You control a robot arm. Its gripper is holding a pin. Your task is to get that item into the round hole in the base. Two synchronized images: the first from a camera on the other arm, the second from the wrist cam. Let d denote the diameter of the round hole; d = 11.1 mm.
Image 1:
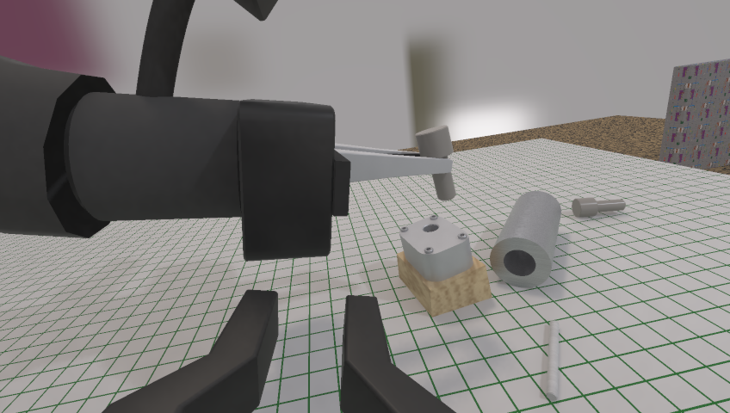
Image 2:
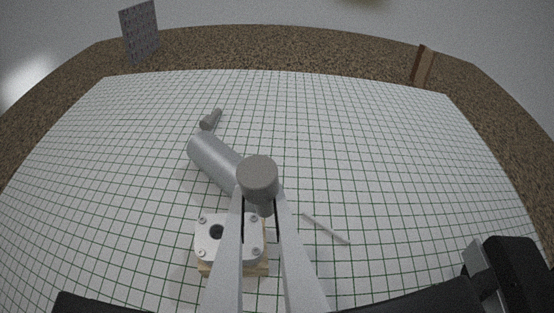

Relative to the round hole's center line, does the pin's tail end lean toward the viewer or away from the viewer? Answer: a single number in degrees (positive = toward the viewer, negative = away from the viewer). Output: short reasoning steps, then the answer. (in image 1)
If it were straight, the pin would be seen about 66° from end-on
It's seen about 72° from end-on
Its tail end leans 72 - 66 = 6° away from the viewer, so its tip points toward the viewer
So: -6

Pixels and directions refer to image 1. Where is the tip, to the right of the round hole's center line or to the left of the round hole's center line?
Right

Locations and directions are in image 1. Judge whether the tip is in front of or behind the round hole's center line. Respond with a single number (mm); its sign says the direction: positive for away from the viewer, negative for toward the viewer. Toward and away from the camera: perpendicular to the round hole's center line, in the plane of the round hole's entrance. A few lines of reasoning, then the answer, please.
Image 1: tip at [447, 198], round hole at [430, 227]
Image 2: tip at [265, 210], round hole at [216, 231]
Let g be the gap along the axis, d the offset away from image 1's camera, and s the offset to the right in image 1
s ≈ 14.2 mm
In image 1 it looks 15.1 mm out along the axis: 0.88 g + 0.47 d - 0.02 s = 15.1
In image 2 it looks 30.5 mm across the axis (right is positive): -0.62 d + 0.78 s = 30.5
Solving: g = 34.2 mm, d = -31.3 mm
So: -31.3
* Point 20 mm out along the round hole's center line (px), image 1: [425, 202]
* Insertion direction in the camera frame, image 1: [0.26, 0.90, 0.35]
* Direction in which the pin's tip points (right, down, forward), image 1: [0.29, 0.92, 0.26]
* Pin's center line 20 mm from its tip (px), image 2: [261, 194]
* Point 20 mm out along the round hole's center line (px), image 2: [211, 221]
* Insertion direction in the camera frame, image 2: [-0.05, 0.61, 0.79]
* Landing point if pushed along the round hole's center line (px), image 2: [265, 229]
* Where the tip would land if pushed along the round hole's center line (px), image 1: [456, 246]

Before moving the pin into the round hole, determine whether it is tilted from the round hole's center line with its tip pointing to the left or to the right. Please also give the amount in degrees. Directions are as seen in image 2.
6 degrees right

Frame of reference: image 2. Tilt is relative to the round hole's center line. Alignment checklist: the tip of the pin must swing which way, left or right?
left
